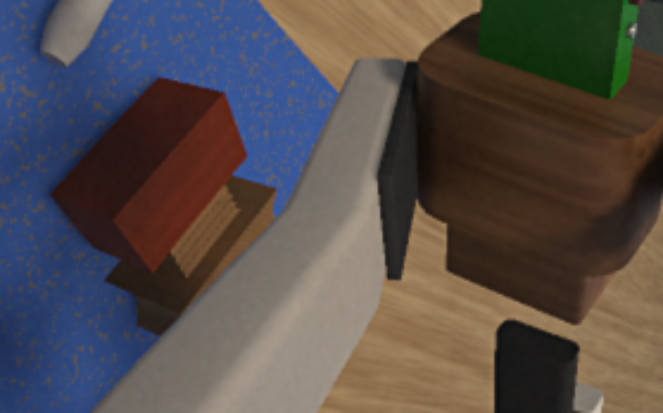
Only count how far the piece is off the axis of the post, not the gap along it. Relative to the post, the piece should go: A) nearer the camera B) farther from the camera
A
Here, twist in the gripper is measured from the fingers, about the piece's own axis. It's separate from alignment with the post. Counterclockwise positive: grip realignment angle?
+26.2°
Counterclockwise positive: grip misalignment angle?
-26.2°
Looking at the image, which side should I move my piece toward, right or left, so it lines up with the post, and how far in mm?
Right, 1 mm
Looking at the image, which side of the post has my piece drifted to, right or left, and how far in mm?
Left, 1 mm
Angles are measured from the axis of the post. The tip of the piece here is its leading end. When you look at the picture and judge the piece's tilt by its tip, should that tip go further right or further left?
The tip should go further right.
